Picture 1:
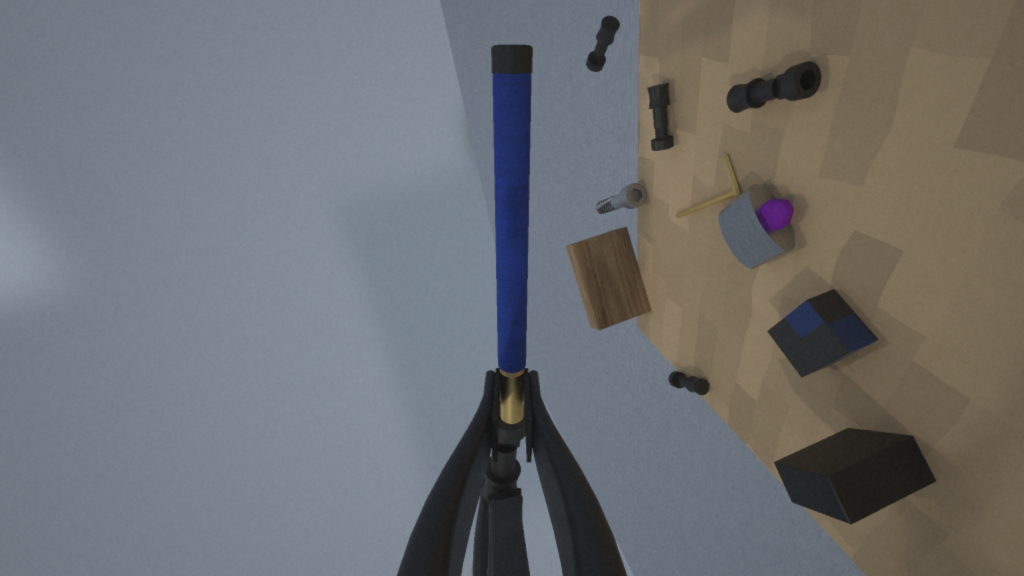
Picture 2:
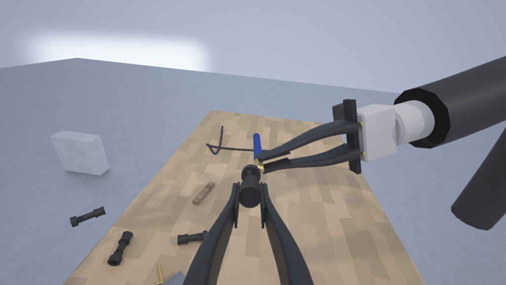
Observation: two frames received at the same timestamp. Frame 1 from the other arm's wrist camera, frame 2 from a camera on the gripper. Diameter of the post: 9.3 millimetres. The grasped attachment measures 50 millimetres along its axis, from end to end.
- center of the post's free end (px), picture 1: (511, 418)
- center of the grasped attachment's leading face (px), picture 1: (508, 413)
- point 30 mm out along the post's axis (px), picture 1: (511, 469)
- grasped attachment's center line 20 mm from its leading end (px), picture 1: (504, 446)
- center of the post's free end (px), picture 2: (259, 170)
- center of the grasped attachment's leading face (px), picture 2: (251, 173)
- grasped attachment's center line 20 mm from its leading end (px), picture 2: (250, 181)
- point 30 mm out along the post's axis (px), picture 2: (260, 185)
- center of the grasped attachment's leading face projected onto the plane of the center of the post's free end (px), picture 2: (251, 171)
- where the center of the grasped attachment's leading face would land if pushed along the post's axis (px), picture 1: (508, 404)

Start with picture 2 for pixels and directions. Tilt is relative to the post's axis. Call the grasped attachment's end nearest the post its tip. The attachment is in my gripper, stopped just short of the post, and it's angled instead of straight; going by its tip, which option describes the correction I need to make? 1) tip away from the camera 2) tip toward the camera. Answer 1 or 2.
2

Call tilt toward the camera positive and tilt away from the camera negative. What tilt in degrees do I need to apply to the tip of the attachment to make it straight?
+4°

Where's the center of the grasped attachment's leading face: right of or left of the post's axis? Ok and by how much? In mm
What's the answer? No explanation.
8.3 mm left

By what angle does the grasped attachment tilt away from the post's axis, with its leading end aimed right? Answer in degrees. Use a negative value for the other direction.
1
